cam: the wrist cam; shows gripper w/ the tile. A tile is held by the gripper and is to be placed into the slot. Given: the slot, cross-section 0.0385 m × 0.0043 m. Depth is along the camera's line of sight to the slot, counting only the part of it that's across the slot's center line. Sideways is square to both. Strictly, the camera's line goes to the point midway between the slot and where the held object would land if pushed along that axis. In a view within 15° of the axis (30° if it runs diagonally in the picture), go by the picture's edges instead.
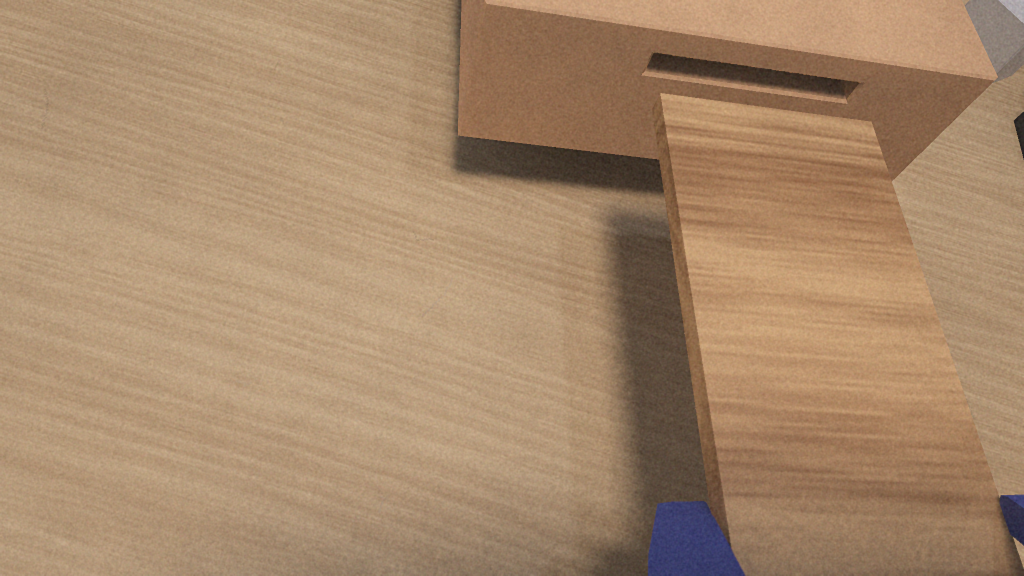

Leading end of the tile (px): (762, 114)
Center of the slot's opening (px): (754, 79)
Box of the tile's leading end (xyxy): [651, 92, 871, 135]
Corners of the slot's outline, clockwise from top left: (653, 54), (860, 84), (846, 101), (645, 73)
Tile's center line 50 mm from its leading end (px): (830, 391)
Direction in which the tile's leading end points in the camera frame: [-0.02, -0.87, 0.50]
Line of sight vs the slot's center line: 47°
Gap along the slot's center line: 8.4 mm
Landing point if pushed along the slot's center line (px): (754, 78)
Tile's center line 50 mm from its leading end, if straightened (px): (830, 391)
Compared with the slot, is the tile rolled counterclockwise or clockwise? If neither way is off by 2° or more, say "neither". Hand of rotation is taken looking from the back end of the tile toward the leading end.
neither
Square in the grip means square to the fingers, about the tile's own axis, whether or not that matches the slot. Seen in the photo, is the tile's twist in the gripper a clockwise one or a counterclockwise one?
It's a clockwise twist.
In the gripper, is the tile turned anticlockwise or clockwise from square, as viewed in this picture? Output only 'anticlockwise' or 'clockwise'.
clockwise
